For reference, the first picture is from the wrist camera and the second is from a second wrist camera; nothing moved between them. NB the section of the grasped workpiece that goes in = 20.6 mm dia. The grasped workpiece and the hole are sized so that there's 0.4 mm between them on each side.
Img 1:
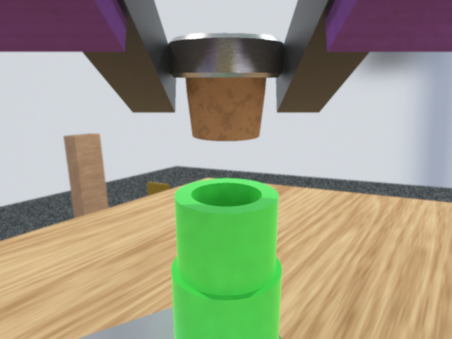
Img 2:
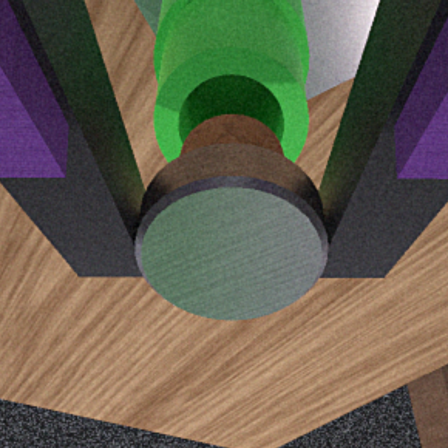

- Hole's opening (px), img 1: (226,193)
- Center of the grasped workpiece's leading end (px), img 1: (225,135)
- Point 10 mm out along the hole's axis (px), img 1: (226,161)
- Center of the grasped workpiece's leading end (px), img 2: (231,164)
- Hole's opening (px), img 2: (231,128)
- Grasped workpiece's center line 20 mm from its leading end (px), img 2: (231,243)
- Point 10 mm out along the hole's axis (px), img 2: (231,158)
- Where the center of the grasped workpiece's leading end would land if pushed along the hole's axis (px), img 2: (232,106)
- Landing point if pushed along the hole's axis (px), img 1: (225,198)

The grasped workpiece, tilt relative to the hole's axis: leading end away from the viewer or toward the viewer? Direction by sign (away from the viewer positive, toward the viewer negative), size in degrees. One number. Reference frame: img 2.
0.0

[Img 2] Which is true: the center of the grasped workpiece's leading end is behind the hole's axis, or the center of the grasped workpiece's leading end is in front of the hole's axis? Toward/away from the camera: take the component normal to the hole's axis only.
In front

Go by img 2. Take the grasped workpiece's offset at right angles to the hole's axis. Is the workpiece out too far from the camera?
No
